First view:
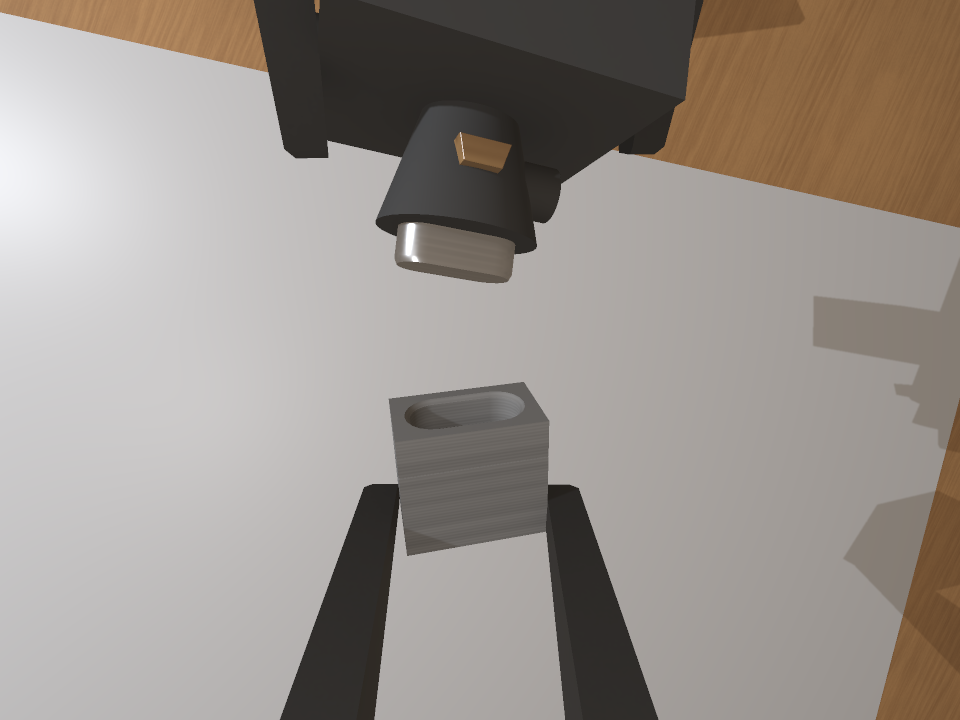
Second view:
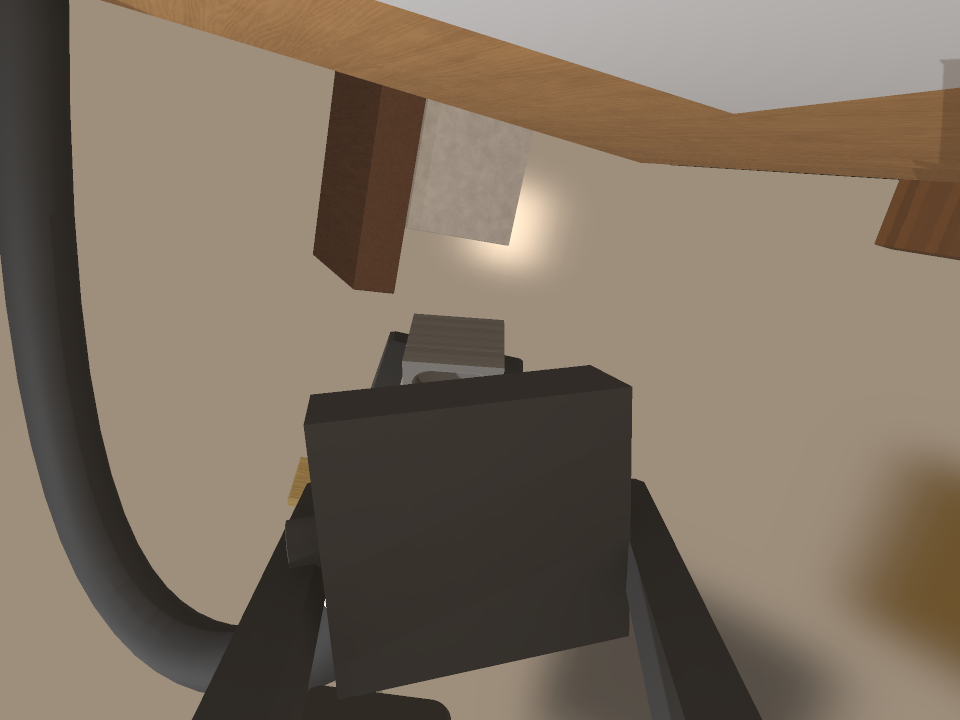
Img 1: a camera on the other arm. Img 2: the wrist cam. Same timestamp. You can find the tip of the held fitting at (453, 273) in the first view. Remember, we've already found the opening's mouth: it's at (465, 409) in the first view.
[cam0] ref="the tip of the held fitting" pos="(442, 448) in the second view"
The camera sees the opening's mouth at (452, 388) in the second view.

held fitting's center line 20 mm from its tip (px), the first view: (467, 152)
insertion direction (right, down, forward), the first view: [0.03, 0.91, 0.41]
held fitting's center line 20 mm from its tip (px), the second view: (459, 486)
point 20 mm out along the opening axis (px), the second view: (446, 441)
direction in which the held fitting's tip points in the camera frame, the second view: [-0.23, -0.21, 0.95]
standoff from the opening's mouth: 24.3 mm
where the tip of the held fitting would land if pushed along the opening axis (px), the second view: (450, 382)
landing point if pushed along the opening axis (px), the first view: (460, 404)
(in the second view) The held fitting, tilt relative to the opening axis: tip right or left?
left
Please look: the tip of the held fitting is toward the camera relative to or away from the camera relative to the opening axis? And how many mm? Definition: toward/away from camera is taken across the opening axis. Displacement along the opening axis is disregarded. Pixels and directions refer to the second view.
1.8 mm toward
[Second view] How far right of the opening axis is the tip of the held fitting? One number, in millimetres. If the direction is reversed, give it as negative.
-0.7
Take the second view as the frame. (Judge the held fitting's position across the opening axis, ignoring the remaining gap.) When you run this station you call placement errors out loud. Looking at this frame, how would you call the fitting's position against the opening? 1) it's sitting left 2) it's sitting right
1
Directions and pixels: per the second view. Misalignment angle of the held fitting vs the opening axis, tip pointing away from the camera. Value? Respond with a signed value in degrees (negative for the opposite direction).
25
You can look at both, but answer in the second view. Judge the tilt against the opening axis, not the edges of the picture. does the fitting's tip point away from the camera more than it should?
yes
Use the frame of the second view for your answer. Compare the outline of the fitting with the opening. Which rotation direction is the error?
Counterclockwise
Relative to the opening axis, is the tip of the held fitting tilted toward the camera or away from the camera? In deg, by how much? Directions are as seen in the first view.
26° toward
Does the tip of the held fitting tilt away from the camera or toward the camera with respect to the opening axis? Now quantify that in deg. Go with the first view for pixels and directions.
26° toward
